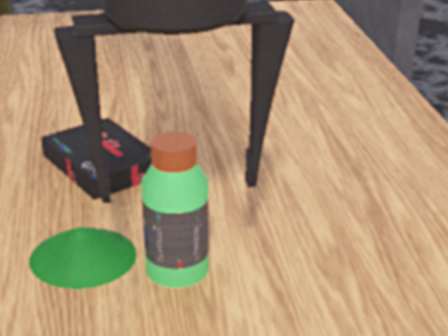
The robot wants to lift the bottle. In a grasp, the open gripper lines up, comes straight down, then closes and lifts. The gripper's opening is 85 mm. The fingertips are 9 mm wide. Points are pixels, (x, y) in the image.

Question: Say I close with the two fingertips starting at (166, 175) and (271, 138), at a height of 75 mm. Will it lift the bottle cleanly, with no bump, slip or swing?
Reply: No
